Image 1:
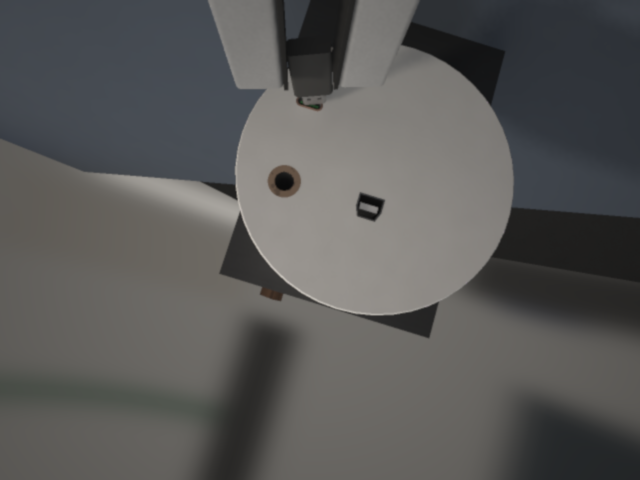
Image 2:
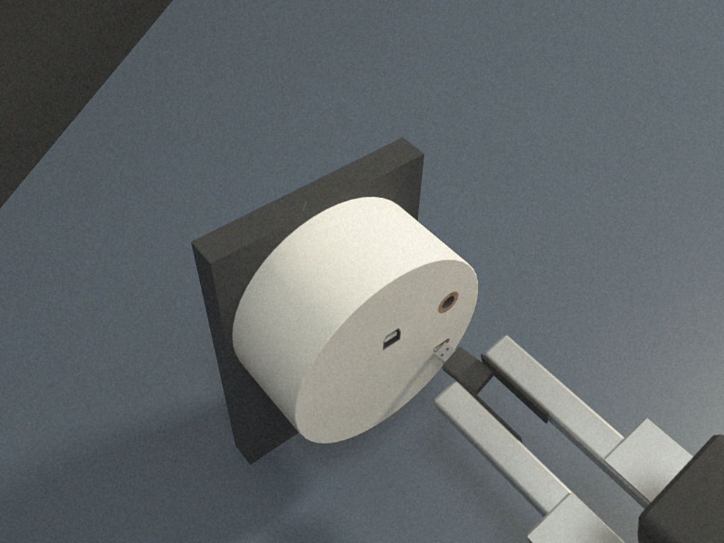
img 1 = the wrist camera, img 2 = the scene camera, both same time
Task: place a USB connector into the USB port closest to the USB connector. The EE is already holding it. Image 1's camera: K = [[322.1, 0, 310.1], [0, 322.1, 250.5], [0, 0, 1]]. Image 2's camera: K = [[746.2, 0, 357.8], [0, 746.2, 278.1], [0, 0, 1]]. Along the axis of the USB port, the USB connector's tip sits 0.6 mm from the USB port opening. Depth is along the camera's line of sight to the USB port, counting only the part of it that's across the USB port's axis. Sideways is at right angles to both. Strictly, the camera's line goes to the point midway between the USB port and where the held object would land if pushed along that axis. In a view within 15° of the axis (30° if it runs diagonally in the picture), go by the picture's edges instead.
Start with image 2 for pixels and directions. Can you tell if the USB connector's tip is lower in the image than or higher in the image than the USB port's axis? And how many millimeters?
Lower, 2 mm

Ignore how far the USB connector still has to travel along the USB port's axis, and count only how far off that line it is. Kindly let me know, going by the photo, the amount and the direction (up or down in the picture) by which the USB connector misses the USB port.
Down, 2 mm

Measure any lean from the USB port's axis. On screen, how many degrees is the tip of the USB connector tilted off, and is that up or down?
5.5°, down

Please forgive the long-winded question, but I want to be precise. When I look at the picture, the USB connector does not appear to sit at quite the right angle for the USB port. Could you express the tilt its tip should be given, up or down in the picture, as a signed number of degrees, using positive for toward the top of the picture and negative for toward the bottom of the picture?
+5.5°

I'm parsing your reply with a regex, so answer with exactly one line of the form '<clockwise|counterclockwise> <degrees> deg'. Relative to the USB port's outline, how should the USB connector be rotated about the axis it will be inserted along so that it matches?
clockwise 19.3 deg

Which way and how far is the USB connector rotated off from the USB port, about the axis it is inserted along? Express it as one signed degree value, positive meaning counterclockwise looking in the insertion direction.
+19.3°

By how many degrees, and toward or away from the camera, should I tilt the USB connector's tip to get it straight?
3.7 degrees, away from the camera.

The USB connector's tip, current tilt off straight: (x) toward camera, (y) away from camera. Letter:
x
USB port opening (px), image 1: (309, 103)
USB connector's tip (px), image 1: (314, 101)
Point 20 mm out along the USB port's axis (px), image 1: (311, 66)
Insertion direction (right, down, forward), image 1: [-0.03, 0.09, 1.00]
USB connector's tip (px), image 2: (439, 348)
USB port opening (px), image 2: (441, 345)
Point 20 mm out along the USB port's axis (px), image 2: (472, 374)
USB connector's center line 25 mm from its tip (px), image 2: (482, 382)
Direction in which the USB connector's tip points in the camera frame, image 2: [-0.71, -0.54, 0.46]
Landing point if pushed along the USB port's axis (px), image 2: (438, 348)
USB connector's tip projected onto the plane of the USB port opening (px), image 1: (314, 102)
